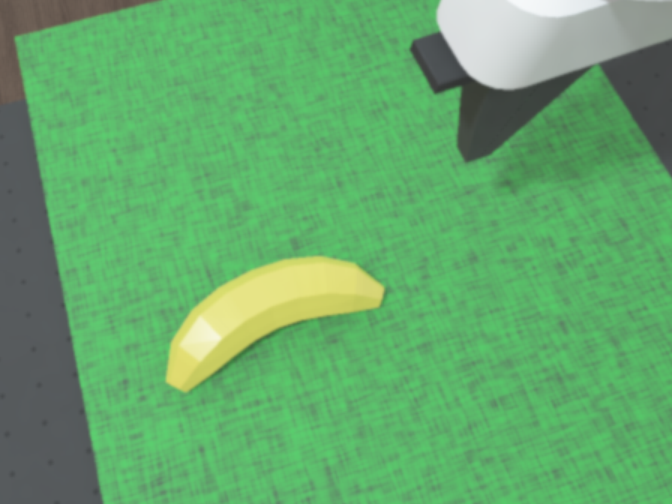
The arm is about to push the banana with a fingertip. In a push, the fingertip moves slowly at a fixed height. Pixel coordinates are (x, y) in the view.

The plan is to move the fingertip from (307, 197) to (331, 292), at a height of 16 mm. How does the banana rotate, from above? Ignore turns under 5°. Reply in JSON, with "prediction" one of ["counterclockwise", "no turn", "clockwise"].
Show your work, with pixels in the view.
In the view, it goes mostly down.
The center of mass is at (268, 307).
The push's line passes right of the center of mass.
Pushing down, right of the center of mass, turns it clockwise.
Answer: {"prediction": "clockwise"}
